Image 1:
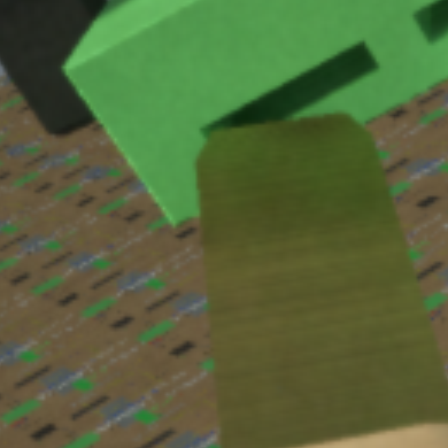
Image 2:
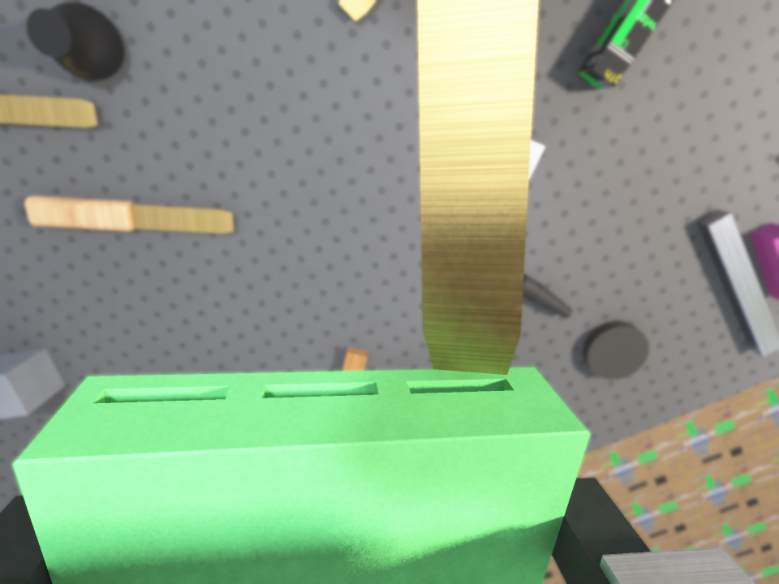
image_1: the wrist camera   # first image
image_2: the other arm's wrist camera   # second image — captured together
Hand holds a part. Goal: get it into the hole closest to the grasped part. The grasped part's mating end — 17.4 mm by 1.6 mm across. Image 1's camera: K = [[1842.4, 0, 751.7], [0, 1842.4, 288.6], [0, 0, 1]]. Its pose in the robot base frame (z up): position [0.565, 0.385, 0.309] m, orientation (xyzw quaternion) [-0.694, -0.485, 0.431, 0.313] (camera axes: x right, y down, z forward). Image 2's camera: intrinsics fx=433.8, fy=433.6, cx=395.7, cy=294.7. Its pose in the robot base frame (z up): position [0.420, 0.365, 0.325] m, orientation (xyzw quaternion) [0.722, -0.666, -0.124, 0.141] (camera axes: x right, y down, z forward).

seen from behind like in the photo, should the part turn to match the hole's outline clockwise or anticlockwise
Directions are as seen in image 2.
anticlockwise
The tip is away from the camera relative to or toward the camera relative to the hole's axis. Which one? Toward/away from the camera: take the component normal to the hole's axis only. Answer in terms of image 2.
away
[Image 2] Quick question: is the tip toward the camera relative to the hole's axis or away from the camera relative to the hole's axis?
away
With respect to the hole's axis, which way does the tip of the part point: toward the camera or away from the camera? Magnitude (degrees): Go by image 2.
5.3 deg toward
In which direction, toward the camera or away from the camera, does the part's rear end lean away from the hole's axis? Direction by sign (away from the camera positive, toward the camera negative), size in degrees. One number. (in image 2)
5.3
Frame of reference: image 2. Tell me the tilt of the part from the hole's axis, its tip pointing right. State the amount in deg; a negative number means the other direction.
7.8
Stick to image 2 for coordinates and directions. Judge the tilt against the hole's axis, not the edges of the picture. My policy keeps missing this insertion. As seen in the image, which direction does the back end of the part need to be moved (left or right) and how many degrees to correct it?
Right, 7.8 degrees
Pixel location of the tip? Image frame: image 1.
(279, 124)
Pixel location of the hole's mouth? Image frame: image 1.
(290, 100)
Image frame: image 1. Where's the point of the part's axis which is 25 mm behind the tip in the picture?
(300, 226)
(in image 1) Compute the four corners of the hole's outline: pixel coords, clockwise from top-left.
(198, 129), (363, 40), (382, 71), (219, 159)
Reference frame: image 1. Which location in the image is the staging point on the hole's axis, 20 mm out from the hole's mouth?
(275, 162)
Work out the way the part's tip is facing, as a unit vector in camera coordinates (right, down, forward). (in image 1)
[-0.29, -0.45, 0.84]
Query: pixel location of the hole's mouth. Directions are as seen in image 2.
(460, 385)
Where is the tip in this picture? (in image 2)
(469, 371)
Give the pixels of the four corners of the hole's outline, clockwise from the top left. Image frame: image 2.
(406, 381), (506, 378), (514, 390), (410, 393)
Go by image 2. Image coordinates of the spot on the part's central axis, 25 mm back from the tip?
(472, 237)
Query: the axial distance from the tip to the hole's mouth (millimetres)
2.4
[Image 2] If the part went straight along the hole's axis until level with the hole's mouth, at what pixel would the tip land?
(467, 382)
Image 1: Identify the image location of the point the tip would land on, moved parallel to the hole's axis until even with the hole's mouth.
(281, 117)
